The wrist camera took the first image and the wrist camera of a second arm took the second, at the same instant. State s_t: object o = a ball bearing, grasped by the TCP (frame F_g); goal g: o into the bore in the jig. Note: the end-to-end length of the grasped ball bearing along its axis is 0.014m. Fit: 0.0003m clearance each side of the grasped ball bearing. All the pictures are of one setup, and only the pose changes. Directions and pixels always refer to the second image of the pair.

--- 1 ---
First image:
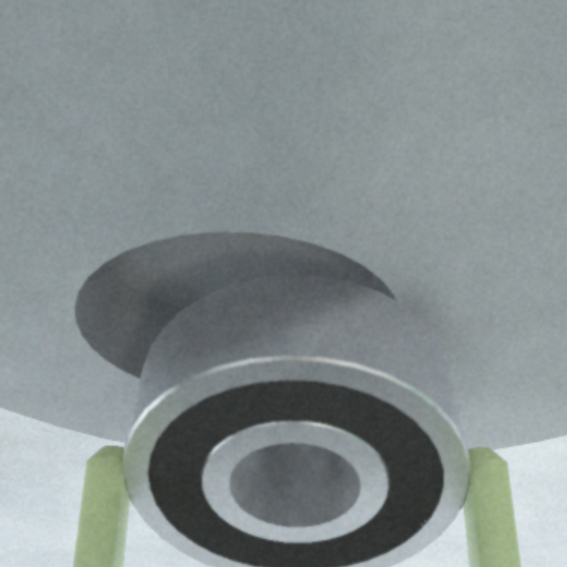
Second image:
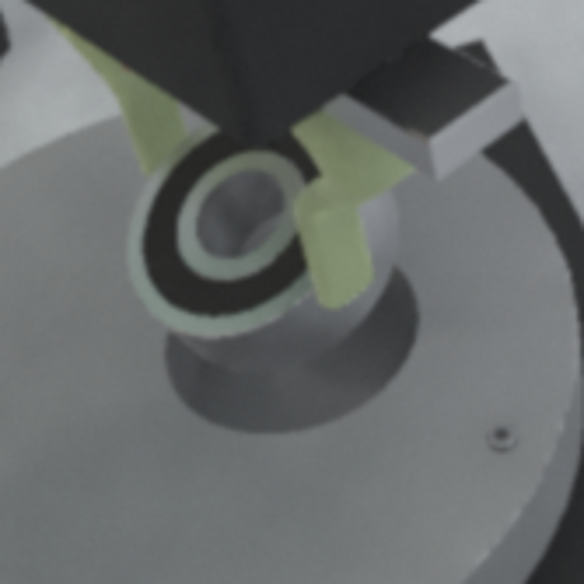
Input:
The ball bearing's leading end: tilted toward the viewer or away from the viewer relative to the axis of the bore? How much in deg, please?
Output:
11 deg away

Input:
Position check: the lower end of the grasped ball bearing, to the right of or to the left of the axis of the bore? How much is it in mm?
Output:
2.1 mm right

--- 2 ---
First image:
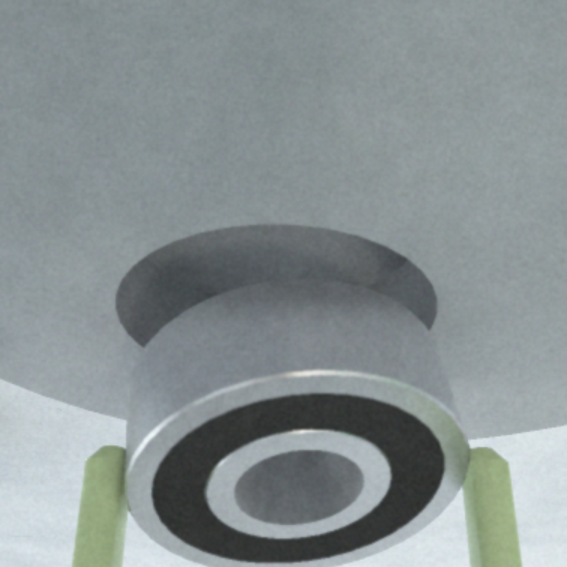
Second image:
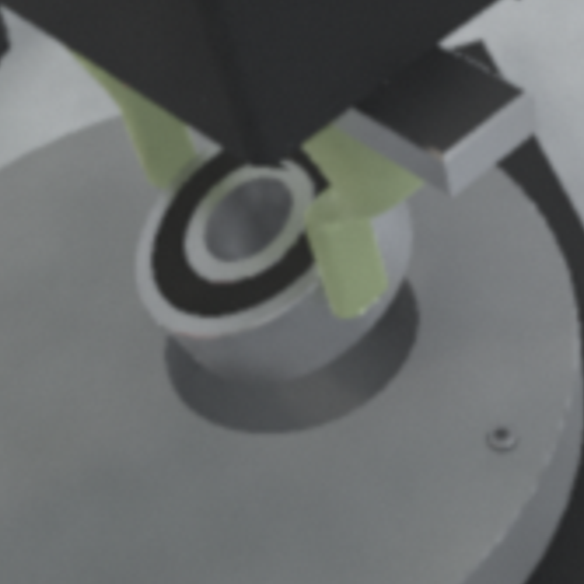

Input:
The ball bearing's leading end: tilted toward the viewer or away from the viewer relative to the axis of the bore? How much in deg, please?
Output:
2 deg away

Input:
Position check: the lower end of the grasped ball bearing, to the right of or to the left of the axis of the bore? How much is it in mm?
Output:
3.2 mm right

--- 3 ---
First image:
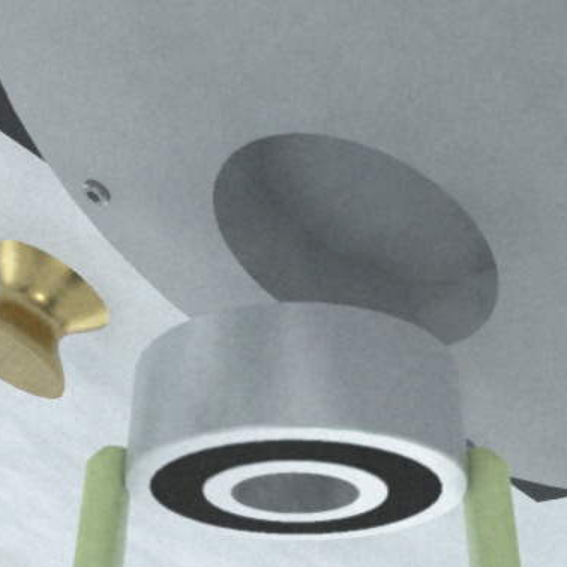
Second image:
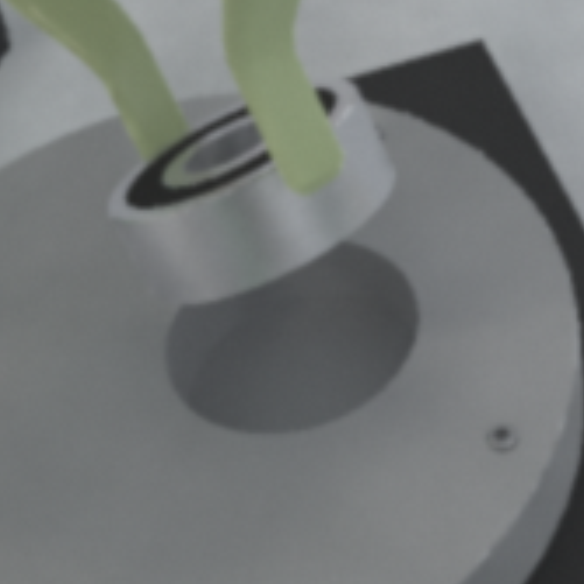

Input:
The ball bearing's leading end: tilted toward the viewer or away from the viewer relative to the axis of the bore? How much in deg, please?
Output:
23 deg toward

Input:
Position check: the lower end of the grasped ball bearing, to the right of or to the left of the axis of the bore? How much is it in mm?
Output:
1.7 mm right
